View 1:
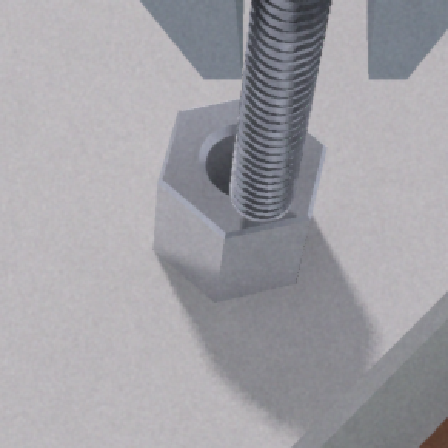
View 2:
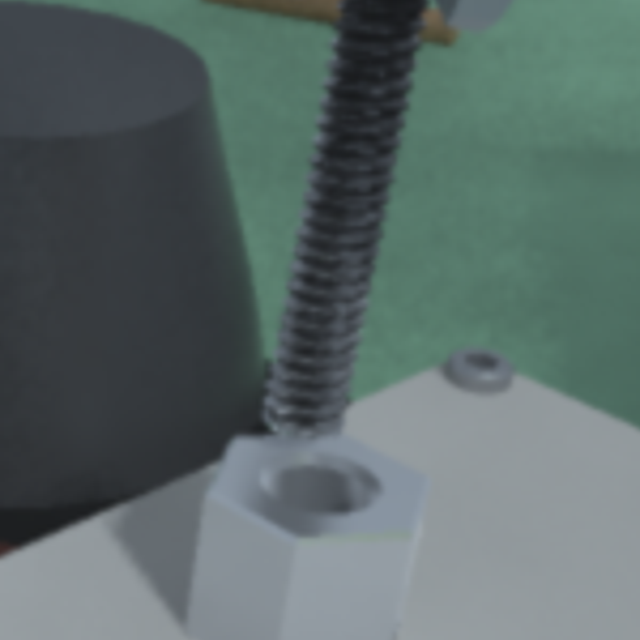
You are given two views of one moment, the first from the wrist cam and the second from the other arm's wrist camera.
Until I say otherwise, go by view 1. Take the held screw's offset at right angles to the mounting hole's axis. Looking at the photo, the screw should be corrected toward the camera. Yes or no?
No

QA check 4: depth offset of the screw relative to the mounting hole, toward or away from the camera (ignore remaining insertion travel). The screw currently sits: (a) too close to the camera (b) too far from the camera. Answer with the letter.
a

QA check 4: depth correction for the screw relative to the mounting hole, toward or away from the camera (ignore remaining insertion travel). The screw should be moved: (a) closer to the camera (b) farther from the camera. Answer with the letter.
b

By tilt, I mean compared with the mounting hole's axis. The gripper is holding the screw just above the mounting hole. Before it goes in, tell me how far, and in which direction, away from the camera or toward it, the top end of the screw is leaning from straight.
5 degrees, toward the camera

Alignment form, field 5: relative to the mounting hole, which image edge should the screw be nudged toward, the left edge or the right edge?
Left edge

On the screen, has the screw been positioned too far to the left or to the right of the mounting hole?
It has been positioned too far to the right.
